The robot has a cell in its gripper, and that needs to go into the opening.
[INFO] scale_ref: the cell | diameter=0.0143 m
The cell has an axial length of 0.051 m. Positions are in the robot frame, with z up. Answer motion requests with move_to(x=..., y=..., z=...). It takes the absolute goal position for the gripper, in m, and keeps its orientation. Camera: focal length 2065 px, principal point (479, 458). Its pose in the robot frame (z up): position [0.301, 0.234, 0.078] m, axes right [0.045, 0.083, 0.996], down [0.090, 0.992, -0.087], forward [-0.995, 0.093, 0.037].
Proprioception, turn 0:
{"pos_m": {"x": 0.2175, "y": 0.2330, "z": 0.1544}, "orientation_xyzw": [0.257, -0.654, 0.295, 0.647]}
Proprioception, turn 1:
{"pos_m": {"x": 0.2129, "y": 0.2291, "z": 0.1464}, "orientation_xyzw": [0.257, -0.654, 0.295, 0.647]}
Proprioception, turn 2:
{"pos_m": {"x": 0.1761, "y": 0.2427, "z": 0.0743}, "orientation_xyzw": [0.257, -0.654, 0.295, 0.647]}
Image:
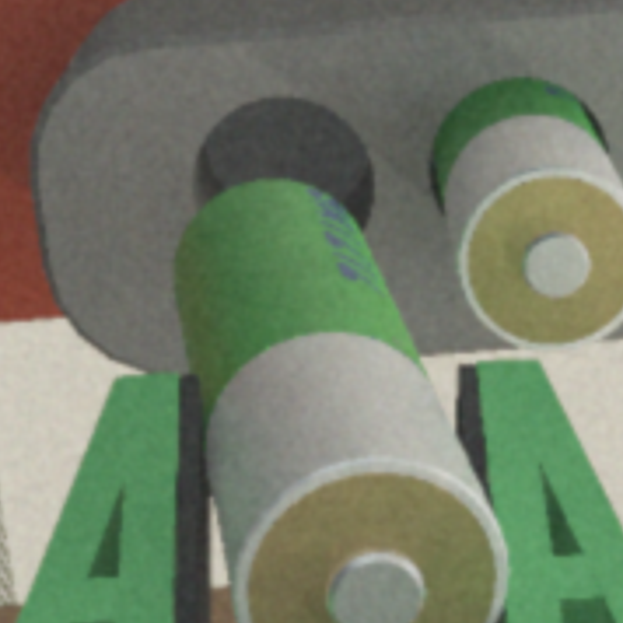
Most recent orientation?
[0.257, -0.654, 0.295, 0.647]
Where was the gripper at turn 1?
{"x": 0.2129, "y": 0.2291, "z": 0.1464}
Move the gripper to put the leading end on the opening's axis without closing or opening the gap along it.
move_to(x=0.1758, y=0.2439, z=0.0744)
